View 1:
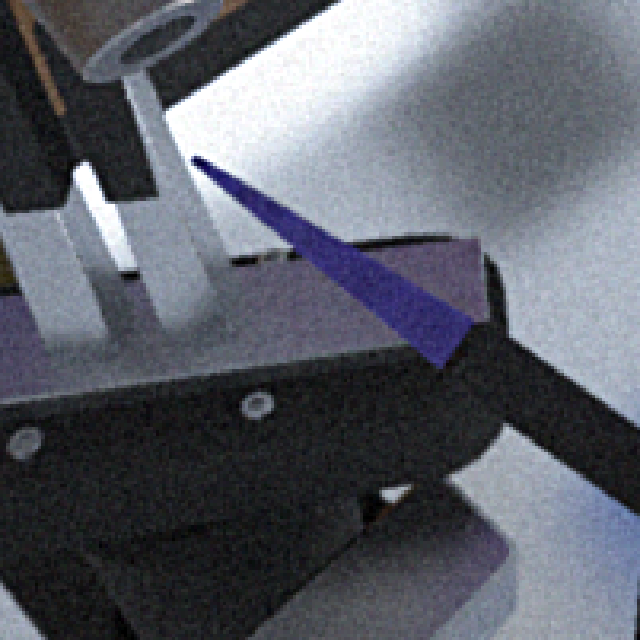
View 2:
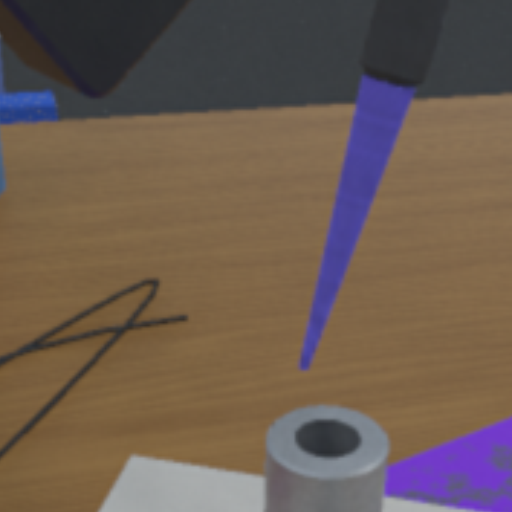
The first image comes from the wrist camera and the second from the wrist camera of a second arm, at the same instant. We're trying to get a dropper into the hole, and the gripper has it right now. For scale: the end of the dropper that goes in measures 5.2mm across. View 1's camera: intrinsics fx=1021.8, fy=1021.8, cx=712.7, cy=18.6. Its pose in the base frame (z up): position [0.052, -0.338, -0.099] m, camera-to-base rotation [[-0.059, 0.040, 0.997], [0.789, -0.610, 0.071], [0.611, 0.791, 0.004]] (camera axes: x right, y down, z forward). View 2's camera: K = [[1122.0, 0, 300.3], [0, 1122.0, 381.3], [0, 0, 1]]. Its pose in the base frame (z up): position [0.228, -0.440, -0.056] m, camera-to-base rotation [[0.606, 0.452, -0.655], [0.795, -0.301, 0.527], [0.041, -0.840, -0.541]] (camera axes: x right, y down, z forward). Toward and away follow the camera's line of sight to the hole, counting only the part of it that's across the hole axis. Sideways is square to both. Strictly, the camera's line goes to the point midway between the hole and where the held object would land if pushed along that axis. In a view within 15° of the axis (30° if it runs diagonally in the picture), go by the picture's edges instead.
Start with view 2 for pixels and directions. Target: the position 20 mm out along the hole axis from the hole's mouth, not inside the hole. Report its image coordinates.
(338, 278)
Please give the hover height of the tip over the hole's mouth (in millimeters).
10.7 mm
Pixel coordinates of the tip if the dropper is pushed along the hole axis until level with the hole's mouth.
(299, 451)
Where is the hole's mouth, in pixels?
(327, 438)
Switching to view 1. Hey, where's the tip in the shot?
(192, 157)
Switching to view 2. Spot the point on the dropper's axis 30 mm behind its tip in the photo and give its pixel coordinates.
(388, 83)
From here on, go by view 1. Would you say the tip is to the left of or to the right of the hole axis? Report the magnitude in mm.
Left, 3.8 mm
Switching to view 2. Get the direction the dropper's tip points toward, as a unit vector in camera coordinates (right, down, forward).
[-0.27, 0.89, 0.37]
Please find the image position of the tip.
(303, 368)
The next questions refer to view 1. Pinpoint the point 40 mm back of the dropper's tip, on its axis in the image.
(543, 404)
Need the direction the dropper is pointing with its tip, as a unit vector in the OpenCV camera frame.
[-0.81, -0.58, -0.02]
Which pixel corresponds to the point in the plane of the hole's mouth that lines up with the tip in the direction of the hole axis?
(122, 67)
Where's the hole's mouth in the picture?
(158, 40)
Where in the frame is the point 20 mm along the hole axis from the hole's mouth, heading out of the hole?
(289, 209)
